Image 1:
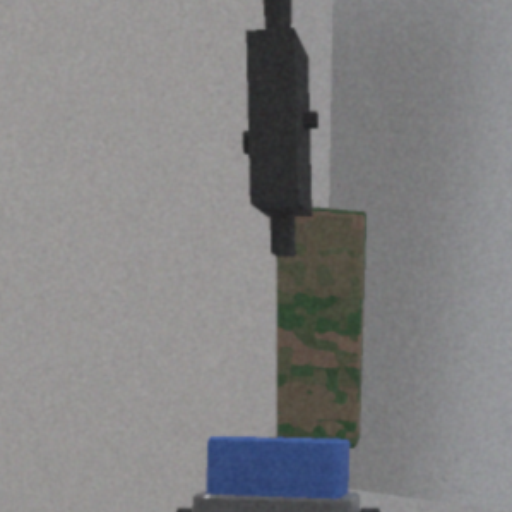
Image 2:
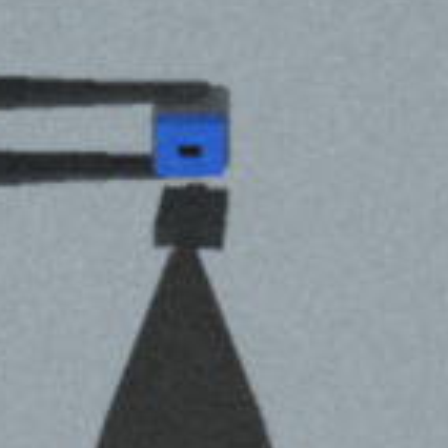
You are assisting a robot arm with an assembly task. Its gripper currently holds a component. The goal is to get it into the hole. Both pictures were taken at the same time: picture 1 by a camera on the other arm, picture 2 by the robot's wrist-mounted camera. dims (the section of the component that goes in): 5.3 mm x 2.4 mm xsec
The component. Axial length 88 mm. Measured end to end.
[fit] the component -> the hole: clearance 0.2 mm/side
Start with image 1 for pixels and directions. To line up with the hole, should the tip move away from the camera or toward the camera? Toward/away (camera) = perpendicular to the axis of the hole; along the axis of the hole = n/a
Toward
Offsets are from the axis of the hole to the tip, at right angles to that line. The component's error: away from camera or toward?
Away from the camera.
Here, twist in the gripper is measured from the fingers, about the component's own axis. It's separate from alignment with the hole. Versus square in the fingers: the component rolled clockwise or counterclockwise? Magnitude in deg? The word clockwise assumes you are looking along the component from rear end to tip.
0°
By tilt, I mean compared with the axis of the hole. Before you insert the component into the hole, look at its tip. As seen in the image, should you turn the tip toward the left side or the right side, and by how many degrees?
The left side, 3 degrees
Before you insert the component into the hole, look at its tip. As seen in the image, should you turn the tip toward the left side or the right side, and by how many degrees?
The left side, 3 degrees
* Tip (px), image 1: [283, 255]
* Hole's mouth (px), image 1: [281, 437]
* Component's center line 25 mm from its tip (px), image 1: [278, 52]
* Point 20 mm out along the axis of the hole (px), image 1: [286, 270]
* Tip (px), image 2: [197, 187]
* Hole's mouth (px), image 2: [189, 151]
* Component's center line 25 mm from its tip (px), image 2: [188, 235]
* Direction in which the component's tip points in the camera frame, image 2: [0.09, -0.51, 0.86]
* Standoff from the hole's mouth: 22 mm
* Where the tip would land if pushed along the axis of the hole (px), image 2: [200, 148]
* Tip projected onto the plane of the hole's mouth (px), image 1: [278, 437]
